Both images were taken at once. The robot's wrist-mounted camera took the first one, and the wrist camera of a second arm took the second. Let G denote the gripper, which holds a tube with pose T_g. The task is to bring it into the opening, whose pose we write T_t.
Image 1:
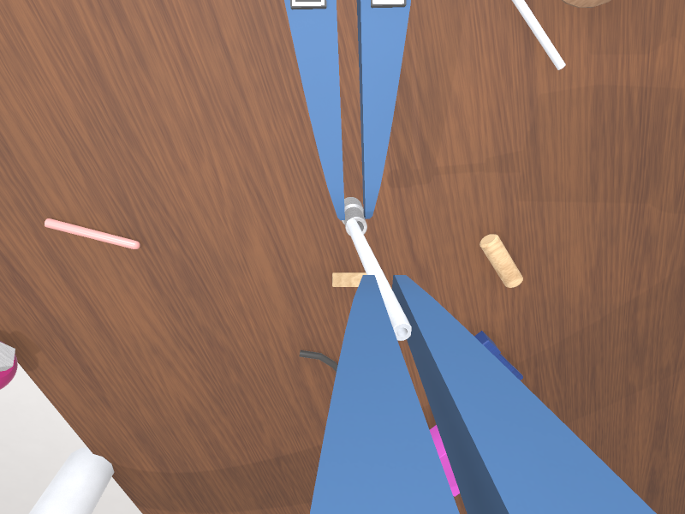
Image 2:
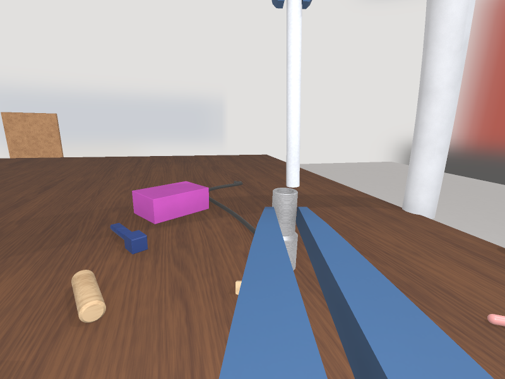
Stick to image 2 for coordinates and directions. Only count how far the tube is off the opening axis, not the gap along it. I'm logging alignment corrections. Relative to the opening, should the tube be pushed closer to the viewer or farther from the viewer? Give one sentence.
It should be pushed farther from the viewer.

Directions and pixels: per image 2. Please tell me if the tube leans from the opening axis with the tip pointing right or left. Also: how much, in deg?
3° right

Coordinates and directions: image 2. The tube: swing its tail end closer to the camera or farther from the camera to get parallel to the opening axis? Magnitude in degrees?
1° farther
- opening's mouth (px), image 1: [356, 227]
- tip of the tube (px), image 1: [351, 224]
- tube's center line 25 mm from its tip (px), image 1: [359, 239]
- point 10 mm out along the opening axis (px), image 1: [358, 233]
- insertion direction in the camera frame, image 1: [-0.07, -0.39, 0.92]
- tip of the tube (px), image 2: [292, 185]
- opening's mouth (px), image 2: [285, 190]
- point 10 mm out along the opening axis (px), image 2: [286, 170]
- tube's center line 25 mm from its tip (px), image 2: [293, 130]
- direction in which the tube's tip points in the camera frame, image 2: [0.03, 0.96, 0.27]
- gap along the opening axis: 3.3 mm
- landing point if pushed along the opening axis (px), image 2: [292, 192]
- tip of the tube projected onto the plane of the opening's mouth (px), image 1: [351, 222]
